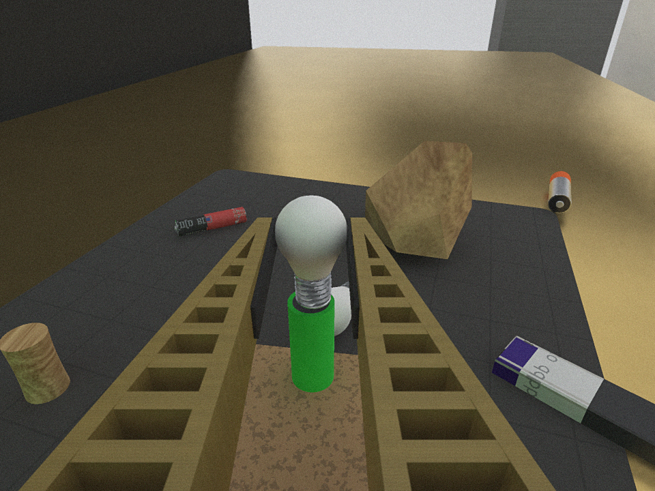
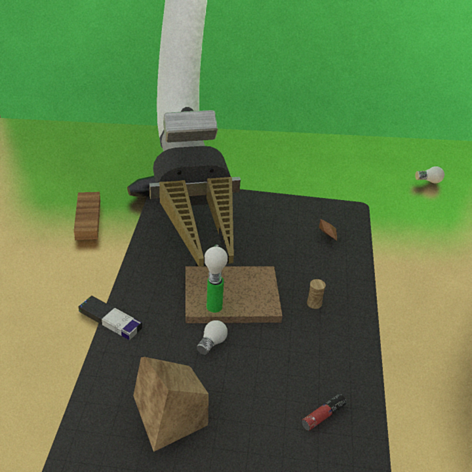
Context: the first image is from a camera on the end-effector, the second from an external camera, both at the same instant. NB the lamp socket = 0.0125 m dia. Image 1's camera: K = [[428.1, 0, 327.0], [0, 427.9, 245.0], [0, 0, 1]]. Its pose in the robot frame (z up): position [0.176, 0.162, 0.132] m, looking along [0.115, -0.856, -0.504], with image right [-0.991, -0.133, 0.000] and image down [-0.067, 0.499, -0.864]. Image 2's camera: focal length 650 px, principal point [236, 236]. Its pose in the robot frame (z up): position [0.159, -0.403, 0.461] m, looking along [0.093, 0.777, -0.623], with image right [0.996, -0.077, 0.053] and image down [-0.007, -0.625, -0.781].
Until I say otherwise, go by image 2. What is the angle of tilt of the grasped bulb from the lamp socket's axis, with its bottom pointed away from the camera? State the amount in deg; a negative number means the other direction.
-2
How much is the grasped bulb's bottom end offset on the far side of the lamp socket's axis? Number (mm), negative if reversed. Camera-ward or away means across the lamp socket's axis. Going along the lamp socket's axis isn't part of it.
0
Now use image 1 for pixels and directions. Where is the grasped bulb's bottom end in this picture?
[313, 298]
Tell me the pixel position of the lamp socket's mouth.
[311, 301]
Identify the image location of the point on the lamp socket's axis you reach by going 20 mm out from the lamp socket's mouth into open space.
[309, 249]
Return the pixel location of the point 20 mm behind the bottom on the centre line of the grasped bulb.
[311, 247]
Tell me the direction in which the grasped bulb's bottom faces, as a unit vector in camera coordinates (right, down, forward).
[0.01, 0.84, 0.54]
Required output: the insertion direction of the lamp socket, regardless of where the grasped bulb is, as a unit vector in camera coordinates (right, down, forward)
[0.00, 0.86, 0.50]
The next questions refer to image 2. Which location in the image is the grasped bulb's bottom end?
[214, 279]
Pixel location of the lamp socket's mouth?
[215, 280]
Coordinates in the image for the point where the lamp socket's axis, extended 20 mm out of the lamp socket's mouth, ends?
[216, 264]
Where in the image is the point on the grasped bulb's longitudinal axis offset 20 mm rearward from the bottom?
[215, 263]
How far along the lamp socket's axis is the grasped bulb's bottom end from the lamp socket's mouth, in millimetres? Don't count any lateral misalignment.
1 mm
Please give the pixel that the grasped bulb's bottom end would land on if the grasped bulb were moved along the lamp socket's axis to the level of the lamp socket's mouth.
[214, 280]
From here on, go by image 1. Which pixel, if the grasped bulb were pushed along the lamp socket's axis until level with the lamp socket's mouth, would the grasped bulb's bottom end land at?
[313, 301]
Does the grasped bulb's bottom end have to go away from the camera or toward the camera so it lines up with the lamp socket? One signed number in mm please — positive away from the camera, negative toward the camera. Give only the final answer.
0
